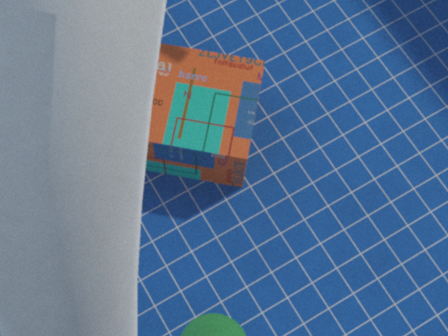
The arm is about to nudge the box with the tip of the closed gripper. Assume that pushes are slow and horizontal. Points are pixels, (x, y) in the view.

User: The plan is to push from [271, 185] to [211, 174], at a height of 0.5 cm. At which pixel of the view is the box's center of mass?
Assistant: [197, 116]

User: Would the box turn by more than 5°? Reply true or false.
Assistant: true
